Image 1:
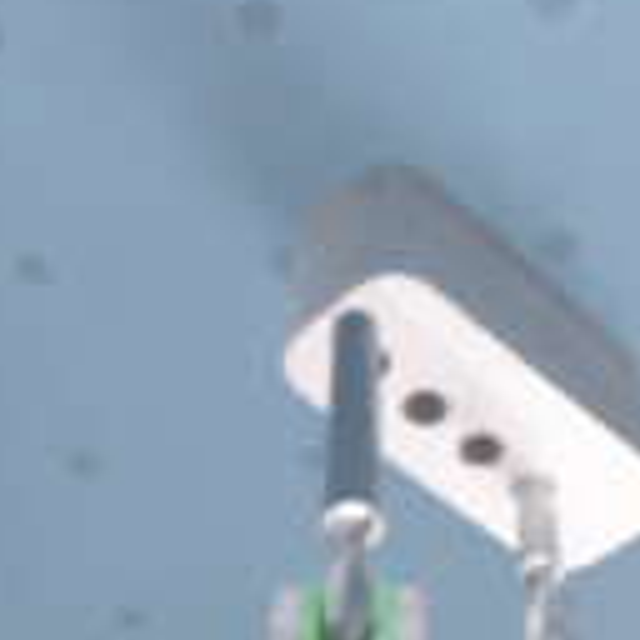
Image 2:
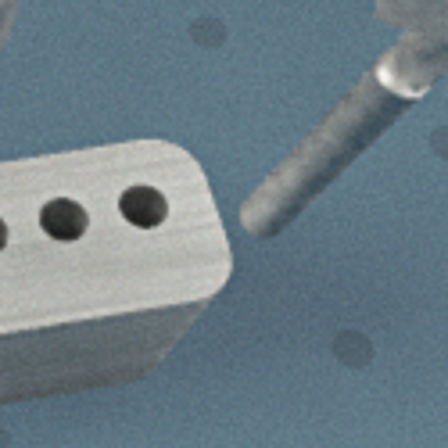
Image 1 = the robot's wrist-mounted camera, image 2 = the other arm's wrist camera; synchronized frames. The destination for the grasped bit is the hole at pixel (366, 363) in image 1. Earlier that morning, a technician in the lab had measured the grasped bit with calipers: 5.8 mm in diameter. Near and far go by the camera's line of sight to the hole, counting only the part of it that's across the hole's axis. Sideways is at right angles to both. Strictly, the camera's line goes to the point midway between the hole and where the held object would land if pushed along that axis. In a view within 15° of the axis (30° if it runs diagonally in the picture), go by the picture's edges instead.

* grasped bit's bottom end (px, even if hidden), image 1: (356, 326)
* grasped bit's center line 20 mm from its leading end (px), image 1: (354, 430)
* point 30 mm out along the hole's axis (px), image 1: (361, 530)
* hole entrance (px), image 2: (143, 206)
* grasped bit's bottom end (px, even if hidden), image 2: (260, 218)
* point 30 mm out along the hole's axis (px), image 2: (224, 79)
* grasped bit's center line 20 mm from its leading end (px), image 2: (336, 142)
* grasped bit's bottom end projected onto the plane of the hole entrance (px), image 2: (234, 251)
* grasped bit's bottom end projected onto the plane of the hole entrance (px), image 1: (358, 282)
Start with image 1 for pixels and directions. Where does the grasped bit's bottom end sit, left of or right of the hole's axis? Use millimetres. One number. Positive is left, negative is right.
+1
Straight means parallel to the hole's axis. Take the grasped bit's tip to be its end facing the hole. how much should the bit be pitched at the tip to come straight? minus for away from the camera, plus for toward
+3°
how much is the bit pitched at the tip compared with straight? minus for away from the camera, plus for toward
-3°
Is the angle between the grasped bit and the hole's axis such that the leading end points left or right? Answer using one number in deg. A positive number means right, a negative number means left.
-1
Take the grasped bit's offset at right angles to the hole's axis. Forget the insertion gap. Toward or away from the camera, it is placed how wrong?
Too much toward the camera
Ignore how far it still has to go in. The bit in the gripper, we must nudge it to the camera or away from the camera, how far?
Away from the camera, 13 mm.
